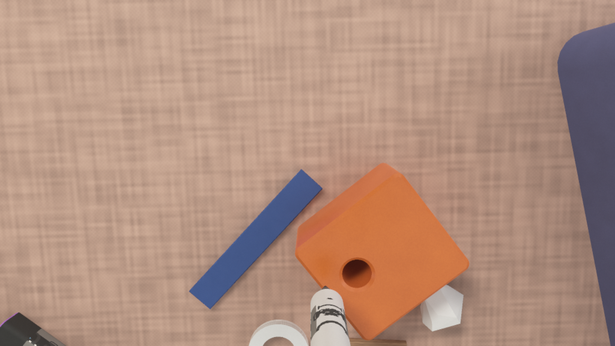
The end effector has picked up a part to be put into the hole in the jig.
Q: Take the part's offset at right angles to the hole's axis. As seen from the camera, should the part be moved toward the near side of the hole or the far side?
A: near
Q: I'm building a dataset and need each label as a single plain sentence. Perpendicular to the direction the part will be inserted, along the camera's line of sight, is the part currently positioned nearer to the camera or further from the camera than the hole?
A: It is positioned further from the camera.
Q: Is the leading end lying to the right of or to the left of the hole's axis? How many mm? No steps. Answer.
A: Left, 16.8 mm
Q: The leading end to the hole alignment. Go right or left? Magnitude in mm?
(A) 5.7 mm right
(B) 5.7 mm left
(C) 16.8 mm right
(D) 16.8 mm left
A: C
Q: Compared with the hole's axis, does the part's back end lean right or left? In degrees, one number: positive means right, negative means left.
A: 0
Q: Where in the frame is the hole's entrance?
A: (357, 274)
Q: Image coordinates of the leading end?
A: (325, 287)
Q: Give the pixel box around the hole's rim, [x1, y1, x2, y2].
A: [342, 260, 372, 289]
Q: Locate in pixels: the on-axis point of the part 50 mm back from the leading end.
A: (329, 337)
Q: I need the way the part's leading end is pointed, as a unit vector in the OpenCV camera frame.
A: [-0.01, -0.13, 0.99]
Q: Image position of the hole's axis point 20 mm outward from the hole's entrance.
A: (361, 290)
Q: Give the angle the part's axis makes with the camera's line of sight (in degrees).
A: 22°
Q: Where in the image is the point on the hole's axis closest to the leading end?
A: (358, 279)
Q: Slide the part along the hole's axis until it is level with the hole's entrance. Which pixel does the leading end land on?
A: (324, 282)
